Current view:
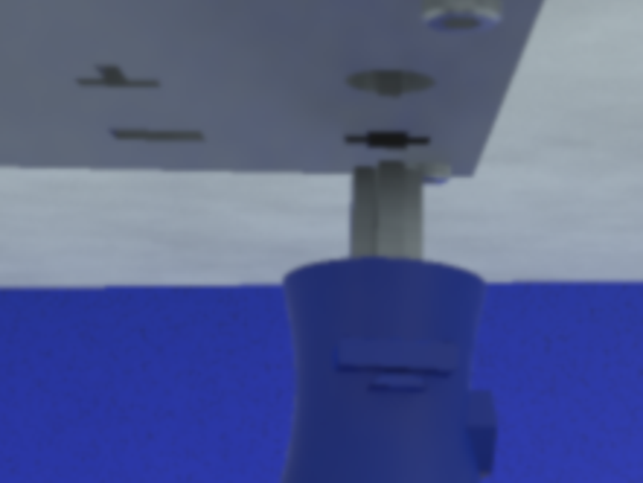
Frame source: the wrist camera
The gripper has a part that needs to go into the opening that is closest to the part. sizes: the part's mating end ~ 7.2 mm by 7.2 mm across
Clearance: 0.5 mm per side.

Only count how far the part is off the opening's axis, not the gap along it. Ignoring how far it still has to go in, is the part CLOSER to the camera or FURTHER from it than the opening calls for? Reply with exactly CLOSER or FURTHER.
FURTHER

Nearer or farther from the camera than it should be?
farther

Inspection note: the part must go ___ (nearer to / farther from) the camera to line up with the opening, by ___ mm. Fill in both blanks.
Nearer to, 4.4 mm

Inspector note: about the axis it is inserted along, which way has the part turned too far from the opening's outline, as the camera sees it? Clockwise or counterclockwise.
clockwise

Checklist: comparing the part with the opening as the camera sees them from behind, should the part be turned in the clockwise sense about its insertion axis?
No

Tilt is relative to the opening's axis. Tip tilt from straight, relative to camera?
10° away from the camera.

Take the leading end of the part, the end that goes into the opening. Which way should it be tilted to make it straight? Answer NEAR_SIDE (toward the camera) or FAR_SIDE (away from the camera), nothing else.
NEAR_SIDE
